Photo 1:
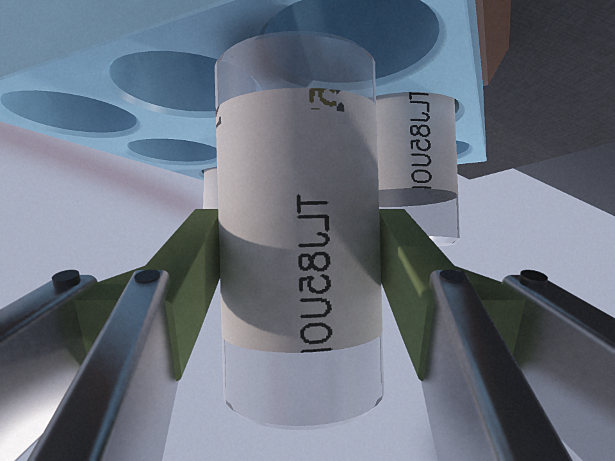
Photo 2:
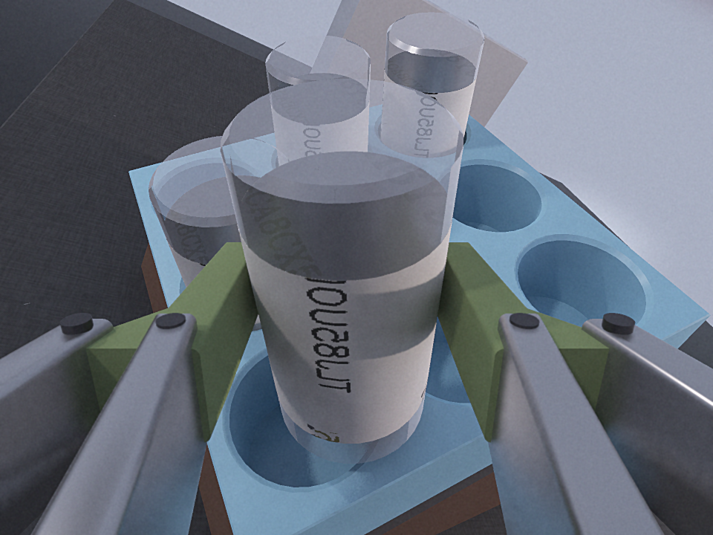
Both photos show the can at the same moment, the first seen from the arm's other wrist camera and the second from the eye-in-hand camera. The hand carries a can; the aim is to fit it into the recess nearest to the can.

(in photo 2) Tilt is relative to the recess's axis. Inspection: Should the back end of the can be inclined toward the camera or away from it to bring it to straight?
The back end should be inclined 6° toward the camera.

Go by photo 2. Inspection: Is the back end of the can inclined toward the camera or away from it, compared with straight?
The back end is inclined 6° away from the camera.

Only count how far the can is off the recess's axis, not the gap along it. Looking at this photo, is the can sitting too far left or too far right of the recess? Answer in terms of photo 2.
It's sitting too far right.

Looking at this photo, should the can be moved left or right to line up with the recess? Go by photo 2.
It should be moved left.

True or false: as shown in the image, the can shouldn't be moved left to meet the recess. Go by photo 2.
False
